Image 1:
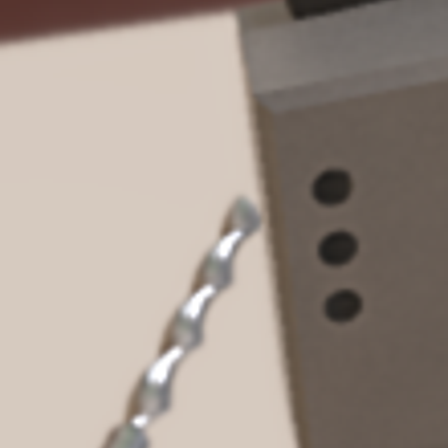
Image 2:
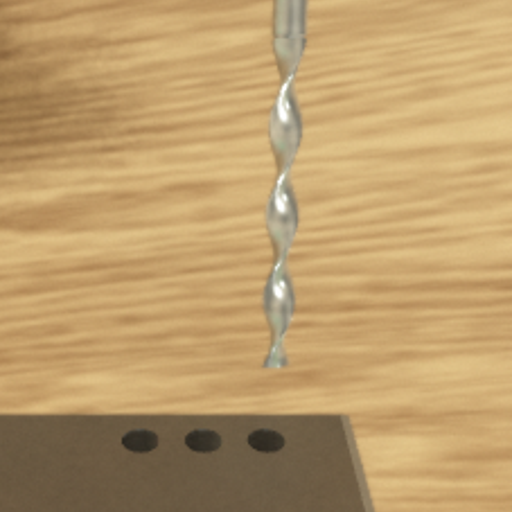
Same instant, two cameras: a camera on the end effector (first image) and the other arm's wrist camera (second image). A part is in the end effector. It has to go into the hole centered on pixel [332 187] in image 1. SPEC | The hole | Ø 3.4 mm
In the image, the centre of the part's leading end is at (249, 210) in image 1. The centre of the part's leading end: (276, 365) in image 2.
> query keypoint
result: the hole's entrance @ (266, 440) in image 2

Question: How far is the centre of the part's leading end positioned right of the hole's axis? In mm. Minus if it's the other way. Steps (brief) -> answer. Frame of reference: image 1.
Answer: Leading end at (249, 210), hole at (332, 187)
Gap along the axis ≈ 3.4 mm
Pushed straight in, it lands at (244, 189)
Its miss has a component of 85.4 px left
Scale that way ≈ 12.88 px/mm
Offset = 85.4 / 12.88 = 6.6 mm
=> -6.6

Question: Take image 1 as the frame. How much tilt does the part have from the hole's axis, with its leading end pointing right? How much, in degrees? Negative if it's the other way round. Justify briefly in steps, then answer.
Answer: Leading end at (249, 210)
20 mm back along its center line: (170, 363)
If it were straight, that would be at (277, 356)
The difference has a component of 106.8 px left
At about 14.72 px/mm, that's 106.8 / 14.72 = 7.3 mm
Its back end leans asin(7.3 / 20) = 21° that way, so its leading end points right
=> 21

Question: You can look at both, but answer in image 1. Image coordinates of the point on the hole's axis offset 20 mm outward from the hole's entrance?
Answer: (372, 326)

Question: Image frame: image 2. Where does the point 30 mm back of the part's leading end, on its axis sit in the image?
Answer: (290, 17)

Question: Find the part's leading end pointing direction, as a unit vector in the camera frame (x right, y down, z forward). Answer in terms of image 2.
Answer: [0.00, 0.96, 0.29]

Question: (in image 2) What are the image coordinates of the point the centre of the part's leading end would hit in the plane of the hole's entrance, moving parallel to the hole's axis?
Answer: (273, 395)

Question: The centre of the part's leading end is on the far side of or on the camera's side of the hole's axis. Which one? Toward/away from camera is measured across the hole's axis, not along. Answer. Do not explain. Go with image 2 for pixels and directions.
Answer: far side

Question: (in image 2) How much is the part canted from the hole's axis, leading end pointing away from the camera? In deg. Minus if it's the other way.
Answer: -21

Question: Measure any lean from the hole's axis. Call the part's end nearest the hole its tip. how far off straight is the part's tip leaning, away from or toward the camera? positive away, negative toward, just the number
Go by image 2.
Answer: -21°
